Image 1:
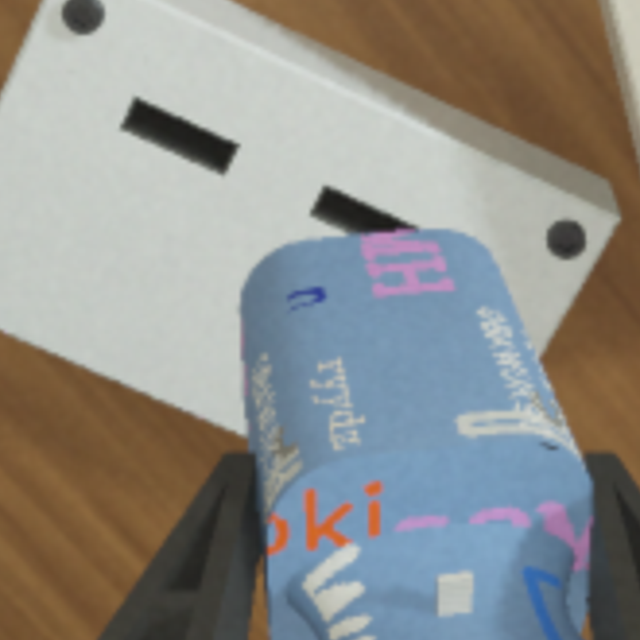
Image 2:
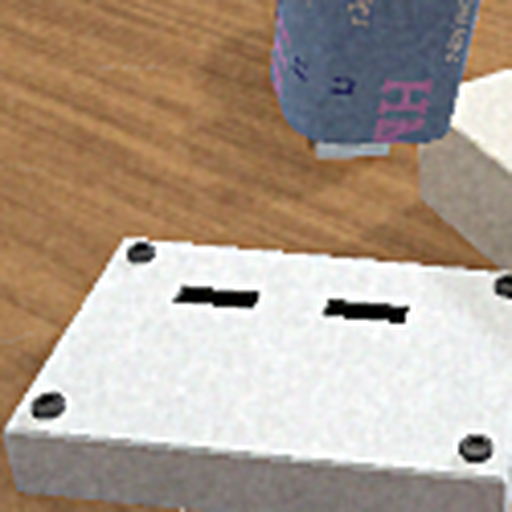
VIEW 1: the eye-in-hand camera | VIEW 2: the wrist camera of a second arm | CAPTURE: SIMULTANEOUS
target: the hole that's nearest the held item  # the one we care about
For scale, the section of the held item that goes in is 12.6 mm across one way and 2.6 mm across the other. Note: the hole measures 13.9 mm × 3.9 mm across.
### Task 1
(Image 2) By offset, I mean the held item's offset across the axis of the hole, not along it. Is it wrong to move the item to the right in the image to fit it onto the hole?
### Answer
No
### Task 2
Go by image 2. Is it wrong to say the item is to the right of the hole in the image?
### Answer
Yes
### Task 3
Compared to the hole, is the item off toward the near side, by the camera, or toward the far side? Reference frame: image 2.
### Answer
Toward the far side, 5.4 mm.
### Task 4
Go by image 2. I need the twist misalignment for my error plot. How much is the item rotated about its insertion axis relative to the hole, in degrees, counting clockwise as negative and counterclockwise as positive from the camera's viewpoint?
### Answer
26.6°
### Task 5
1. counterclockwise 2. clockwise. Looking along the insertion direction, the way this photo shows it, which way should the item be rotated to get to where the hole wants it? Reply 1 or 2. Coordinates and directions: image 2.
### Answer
2
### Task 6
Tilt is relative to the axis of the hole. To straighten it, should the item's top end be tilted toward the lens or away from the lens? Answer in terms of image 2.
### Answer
Away from the lens, 3.4 degrees.
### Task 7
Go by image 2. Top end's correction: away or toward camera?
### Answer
away
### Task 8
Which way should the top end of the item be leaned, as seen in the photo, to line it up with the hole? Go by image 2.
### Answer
Left
